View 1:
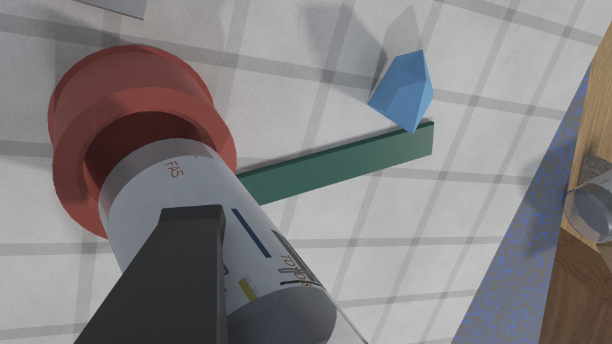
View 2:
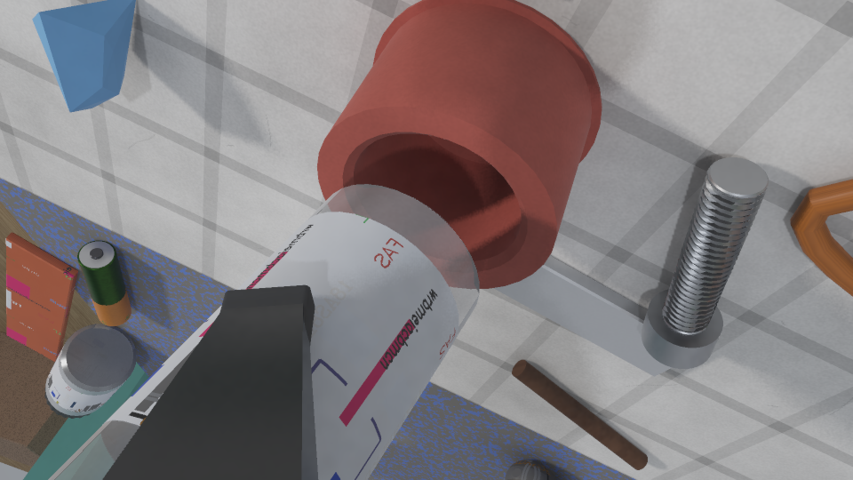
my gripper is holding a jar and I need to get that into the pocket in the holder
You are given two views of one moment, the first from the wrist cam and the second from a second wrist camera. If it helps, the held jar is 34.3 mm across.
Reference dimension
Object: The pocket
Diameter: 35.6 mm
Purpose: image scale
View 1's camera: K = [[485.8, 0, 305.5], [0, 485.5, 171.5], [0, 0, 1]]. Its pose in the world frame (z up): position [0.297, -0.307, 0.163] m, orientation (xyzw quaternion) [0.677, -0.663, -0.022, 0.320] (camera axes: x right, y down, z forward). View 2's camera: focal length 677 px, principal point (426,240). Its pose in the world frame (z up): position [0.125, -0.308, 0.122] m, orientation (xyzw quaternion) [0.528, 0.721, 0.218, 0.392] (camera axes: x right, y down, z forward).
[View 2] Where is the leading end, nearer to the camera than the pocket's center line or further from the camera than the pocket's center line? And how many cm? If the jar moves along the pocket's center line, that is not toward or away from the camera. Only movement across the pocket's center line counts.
Further, 0.1 cm
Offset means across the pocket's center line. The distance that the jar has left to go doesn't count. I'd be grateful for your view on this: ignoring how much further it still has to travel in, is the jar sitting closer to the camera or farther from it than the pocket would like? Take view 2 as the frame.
farther
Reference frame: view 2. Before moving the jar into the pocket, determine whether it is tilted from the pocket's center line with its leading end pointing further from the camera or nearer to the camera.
Further
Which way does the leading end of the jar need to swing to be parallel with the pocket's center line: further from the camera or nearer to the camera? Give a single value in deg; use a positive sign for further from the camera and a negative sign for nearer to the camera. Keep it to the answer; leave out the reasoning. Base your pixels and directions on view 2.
-4.4
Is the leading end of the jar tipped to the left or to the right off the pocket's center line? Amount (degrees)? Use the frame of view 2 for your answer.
Right, 10.0°
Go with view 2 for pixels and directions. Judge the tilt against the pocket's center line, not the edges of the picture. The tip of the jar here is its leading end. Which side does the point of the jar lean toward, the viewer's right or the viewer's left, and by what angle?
The viewer's right, 10.0°
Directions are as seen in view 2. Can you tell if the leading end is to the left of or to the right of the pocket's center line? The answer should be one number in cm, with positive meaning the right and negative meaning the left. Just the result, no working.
-0.2
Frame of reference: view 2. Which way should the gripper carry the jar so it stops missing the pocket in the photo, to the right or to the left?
It should carry it to the right.
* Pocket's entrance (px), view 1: (151,171)
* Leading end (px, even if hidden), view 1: (164,191)
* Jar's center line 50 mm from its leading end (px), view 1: (247,332)
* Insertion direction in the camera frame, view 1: [-0.39, -0.46, 0.79]
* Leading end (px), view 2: (401,254)
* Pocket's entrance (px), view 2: (432,208)
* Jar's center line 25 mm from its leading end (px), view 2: (327,347)
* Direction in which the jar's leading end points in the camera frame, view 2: [0.47, -0.60, 0.65]
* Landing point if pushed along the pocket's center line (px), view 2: (423,207)
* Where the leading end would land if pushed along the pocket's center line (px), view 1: (157,169)
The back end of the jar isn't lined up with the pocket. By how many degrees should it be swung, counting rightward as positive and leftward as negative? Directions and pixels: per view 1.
-7.6°
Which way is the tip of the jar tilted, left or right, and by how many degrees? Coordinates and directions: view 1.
Left, 7.6 degrees
